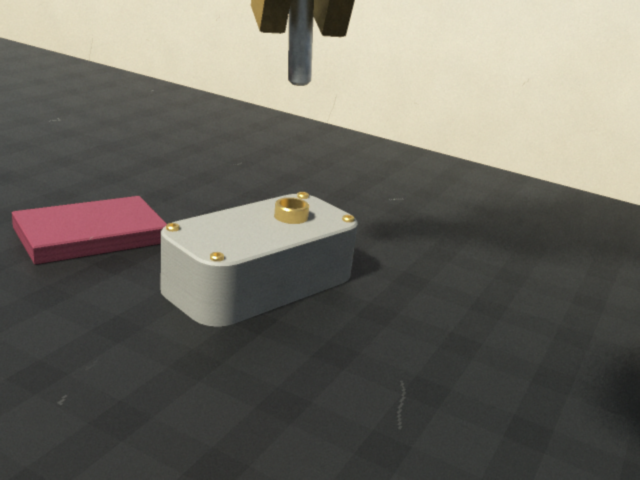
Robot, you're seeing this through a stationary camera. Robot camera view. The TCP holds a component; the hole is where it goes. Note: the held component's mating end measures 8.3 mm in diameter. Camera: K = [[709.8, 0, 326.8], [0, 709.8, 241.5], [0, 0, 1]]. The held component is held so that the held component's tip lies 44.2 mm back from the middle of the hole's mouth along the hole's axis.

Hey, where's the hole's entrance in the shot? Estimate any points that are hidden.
(292, 203)

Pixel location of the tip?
(299, 84)

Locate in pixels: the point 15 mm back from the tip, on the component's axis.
(300, 40)

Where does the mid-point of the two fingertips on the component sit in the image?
(297, 23)

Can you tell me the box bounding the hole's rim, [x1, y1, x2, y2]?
[279, 198, 305, 208]

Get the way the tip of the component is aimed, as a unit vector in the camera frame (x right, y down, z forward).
[-0.04, 0.89, 0.45]

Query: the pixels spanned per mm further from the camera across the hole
1.0

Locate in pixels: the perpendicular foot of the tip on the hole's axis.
(303, 85)

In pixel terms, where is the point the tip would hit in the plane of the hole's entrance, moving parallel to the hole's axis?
(288, 200)

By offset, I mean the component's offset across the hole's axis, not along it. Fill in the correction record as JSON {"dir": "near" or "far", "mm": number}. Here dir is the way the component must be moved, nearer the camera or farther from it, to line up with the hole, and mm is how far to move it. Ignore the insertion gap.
{"dir": "near", "mm": 2}

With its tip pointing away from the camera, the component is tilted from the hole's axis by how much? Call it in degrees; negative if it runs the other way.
1.1

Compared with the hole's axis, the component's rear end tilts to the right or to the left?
Left
